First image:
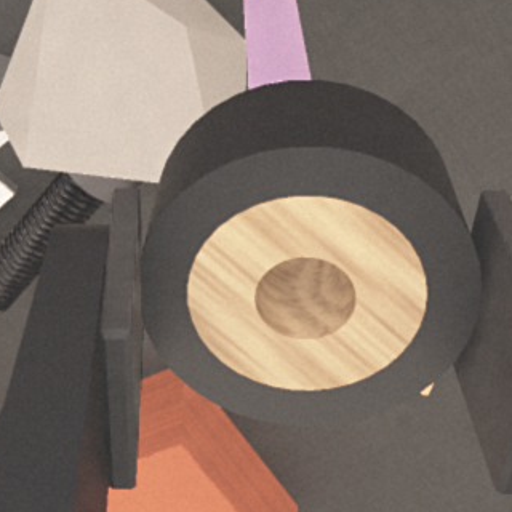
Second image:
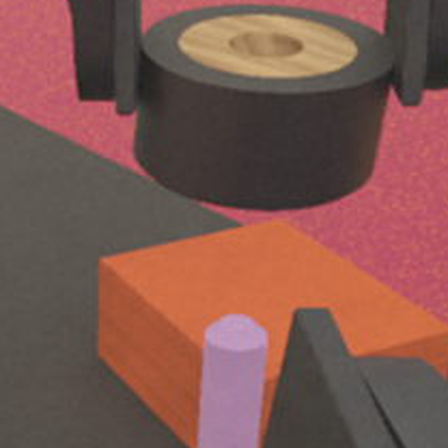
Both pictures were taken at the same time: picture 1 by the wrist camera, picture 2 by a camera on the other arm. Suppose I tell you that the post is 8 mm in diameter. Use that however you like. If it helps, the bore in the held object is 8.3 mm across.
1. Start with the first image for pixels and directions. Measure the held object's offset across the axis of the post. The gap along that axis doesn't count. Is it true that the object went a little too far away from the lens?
No

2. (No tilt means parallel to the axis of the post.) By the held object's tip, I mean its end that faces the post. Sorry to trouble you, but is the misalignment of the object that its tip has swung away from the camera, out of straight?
Yes

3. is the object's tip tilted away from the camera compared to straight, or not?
yes

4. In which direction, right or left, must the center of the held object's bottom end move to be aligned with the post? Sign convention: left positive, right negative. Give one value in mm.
0.5

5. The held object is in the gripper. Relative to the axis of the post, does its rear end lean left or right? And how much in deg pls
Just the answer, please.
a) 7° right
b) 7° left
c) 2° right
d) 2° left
d
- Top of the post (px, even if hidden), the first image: [283, 117]
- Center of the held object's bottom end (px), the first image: [300, 212]
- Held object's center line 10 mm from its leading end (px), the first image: [303, 270]
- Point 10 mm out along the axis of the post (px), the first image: [289, 160]
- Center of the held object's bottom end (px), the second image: [249, 159]
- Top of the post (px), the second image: [237, 322]
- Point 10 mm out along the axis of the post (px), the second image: [242, 253]
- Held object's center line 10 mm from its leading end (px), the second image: [261, 80]
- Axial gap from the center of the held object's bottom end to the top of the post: 23.6 mm
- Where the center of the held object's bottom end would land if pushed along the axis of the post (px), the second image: [236, 330]
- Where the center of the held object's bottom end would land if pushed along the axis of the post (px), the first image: [286, 101]

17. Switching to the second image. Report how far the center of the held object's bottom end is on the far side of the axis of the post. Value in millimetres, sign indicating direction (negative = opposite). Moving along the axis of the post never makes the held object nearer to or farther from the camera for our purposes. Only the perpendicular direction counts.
-2.1

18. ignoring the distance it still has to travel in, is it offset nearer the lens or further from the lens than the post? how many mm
nearer the lens, 2.1 mm
